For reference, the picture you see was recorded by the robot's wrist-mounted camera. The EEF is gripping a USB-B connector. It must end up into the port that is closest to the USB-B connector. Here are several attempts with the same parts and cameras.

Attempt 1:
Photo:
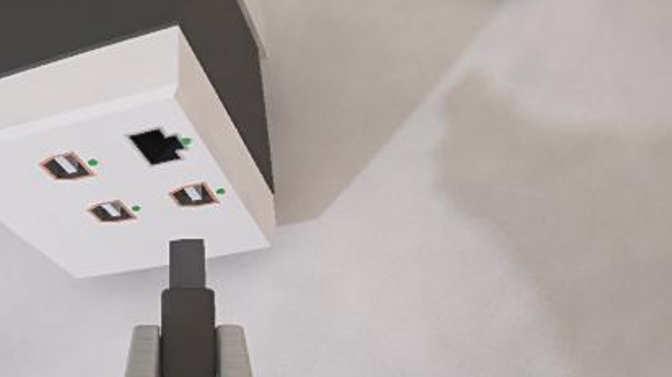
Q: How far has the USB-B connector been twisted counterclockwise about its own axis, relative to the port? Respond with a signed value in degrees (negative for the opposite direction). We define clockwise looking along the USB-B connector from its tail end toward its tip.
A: -23
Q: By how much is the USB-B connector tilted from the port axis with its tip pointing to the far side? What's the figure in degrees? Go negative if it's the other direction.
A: 0
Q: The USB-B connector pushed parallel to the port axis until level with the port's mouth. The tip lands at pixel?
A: (185, 184)

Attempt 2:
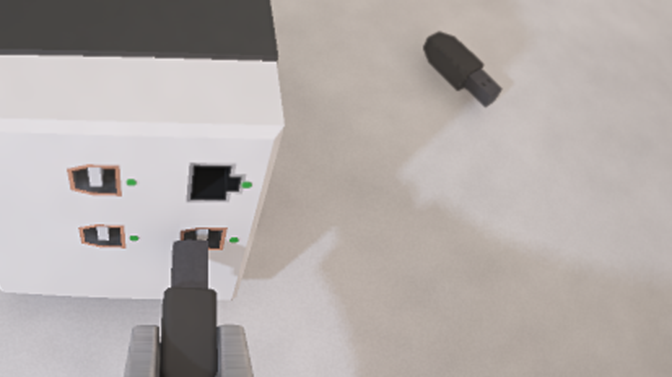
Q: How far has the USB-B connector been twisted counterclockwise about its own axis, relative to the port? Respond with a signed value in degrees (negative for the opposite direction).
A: -2
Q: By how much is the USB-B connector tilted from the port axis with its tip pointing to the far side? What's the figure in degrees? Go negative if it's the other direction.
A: 0
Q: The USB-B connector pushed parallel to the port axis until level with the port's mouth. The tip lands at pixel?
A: (189, 241)

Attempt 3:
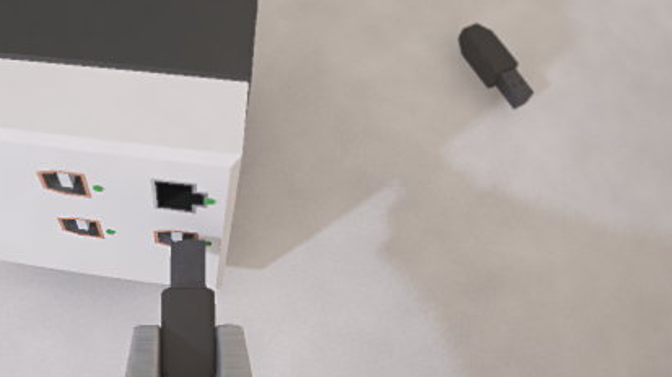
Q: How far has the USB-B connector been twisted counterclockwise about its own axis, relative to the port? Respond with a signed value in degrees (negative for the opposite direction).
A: 0
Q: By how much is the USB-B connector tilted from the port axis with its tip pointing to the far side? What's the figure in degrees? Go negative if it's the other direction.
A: 7
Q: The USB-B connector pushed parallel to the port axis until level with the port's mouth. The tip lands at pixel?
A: (189, 238)

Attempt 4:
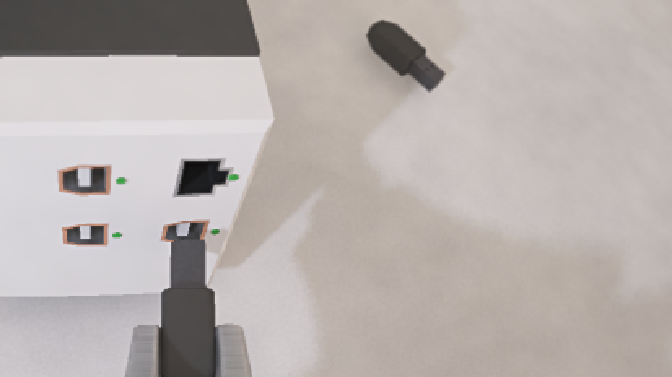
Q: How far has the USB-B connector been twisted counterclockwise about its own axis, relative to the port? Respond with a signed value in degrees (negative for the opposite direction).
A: 7
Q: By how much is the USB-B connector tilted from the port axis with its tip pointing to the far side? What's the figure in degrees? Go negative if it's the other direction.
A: 2
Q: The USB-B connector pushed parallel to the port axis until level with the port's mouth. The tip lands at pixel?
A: (185, 232)

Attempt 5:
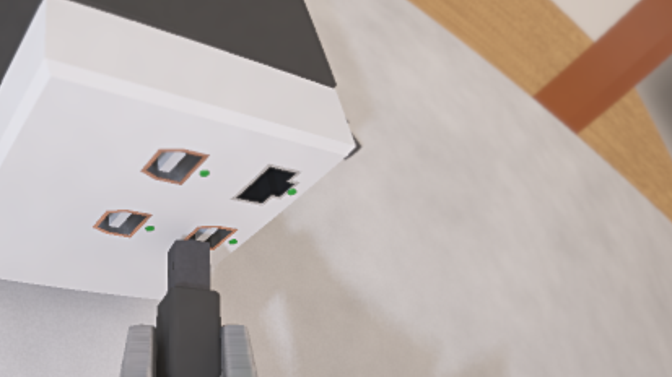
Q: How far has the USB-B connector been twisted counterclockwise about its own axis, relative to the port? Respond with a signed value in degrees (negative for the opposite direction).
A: 13
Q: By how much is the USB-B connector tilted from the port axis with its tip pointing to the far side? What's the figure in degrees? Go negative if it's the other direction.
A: 1
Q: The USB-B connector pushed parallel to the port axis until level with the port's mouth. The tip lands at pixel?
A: (185, 233)

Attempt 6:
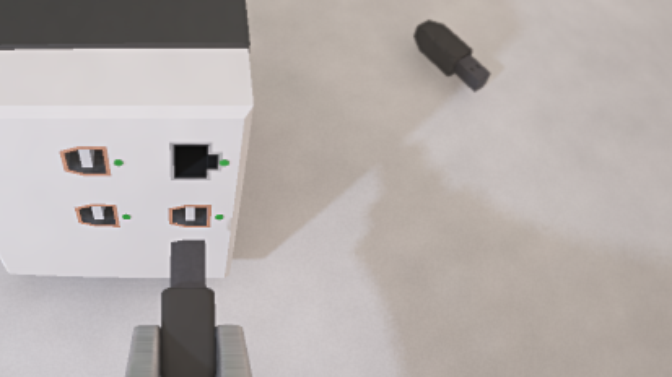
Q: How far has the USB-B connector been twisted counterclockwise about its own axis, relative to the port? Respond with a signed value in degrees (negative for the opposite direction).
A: 0
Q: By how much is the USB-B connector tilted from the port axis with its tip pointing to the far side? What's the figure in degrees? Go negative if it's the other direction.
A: 0
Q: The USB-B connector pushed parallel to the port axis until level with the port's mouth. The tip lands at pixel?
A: (187, 205)

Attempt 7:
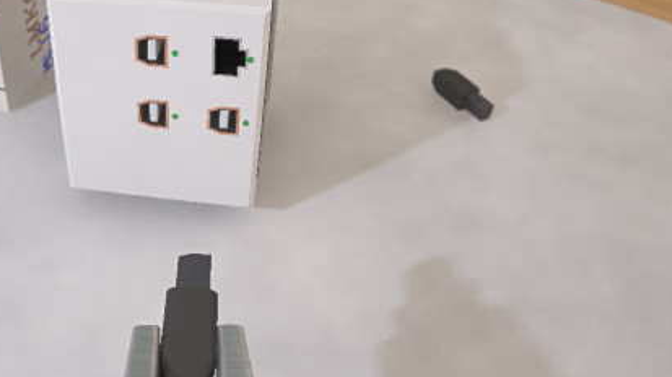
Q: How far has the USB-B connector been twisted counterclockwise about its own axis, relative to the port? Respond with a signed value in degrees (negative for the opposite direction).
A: -1
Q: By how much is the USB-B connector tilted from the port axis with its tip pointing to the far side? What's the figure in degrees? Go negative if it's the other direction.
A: 3
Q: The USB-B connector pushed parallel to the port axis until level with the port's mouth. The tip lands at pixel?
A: (224, 109)
